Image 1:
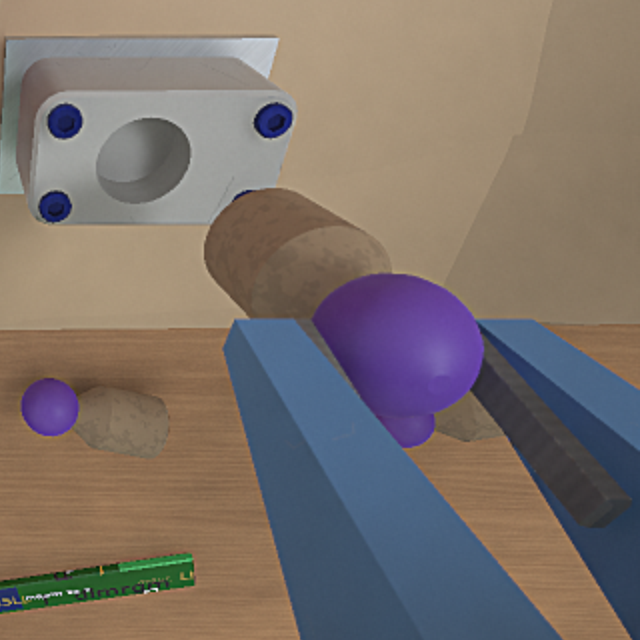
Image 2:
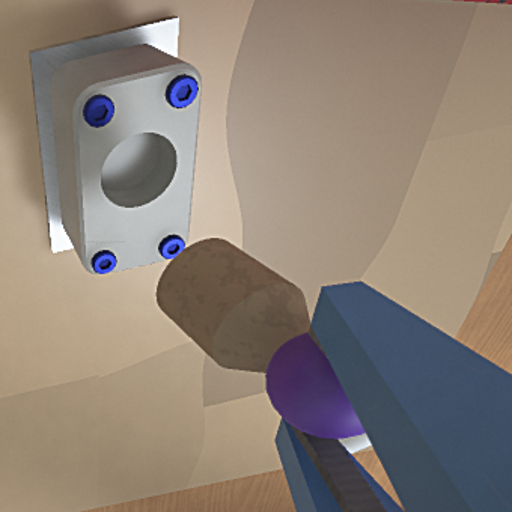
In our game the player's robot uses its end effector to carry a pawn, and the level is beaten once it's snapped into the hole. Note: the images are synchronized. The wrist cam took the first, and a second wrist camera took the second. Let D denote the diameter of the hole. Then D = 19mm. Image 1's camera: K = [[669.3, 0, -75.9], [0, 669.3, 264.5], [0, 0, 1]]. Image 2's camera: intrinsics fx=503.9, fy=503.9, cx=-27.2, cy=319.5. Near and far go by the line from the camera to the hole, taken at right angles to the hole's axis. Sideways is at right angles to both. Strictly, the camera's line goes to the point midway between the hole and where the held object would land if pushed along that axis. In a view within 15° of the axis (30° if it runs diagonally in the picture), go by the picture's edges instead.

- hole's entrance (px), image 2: (138, 171)
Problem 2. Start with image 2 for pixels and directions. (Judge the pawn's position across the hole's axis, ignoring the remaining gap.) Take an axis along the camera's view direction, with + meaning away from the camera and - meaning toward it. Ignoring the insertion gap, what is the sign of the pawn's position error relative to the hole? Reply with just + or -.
+
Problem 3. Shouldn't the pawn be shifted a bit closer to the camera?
Yes
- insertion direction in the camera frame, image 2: [-0.11, -0.62, 0.78]
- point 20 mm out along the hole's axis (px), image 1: (173, 209)
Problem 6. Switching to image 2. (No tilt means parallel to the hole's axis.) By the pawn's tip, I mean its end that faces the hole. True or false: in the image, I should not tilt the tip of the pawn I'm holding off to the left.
True
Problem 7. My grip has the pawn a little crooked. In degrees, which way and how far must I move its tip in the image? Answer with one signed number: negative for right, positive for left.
-9°
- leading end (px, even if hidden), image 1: (261, 242)
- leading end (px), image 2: (195, 278)
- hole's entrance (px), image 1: (143, 162)
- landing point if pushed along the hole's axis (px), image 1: (194, 161)
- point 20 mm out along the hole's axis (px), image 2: (173, 207)
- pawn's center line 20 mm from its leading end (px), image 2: (265, 334)
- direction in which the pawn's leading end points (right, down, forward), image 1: [0.01, -0.39, 0.92]
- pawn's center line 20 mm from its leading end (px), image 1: (327, 295)
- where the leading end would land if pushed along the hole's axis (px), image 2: (139, 209)
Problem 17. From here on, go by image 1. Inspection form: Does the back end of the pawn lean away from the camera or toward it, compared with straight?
The back end leans 8° toward the camera.
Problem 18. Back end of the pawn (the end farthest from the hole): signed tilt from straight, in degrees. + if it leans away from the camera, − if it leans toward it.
-8°
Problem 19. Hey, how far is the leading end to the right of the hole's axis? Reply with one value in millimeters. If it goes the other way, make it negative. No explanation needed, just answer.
8
